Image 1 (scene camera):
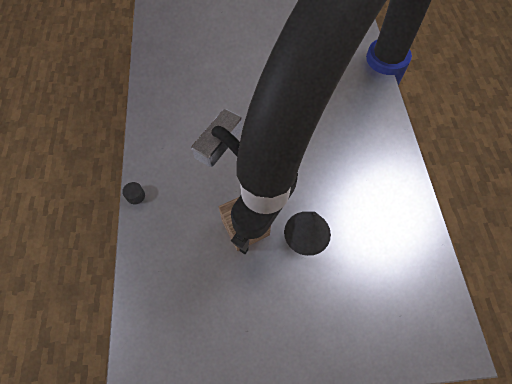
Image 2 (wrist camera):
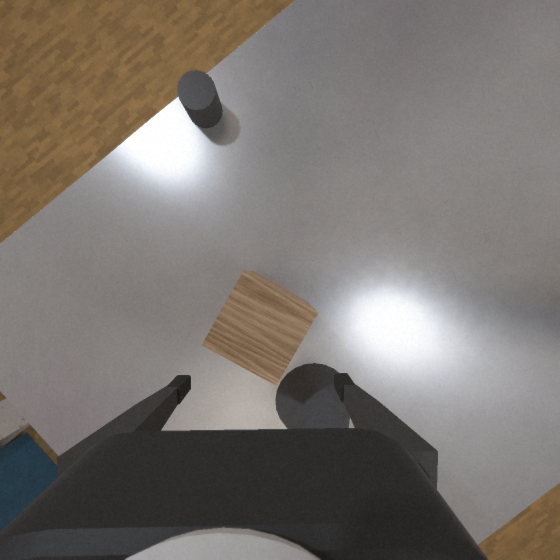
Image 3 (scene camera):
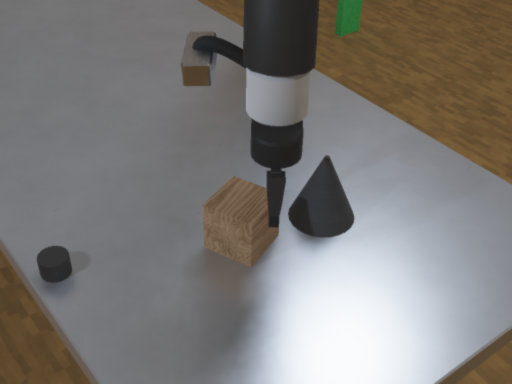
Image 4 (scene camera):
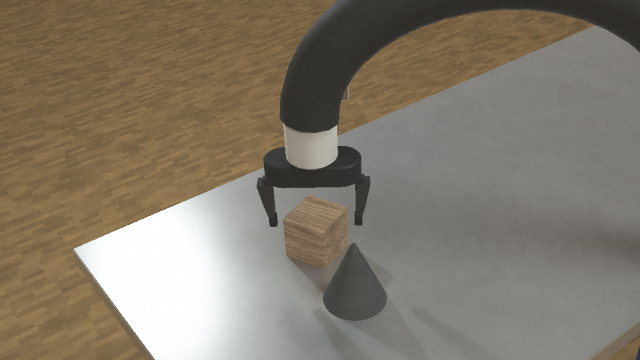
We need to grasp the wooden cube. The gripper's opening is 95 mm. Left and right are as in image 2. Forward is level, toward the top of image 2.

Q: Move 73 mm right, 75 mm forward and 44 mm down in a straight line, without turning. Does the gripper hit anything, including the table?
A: Yes
